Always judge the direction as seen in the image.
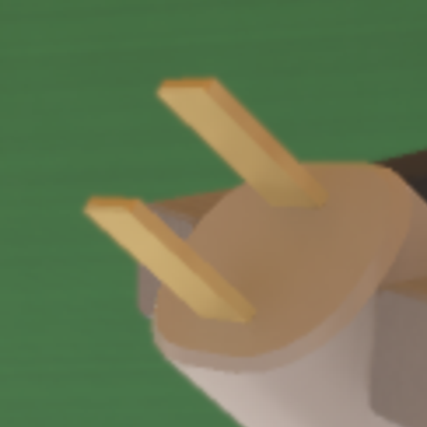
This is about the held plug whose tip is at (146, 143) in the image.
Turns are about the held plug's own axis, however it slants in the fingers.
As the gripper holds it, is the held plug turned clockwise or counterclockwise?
counterclockwise

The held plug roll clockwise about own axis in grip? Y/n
no
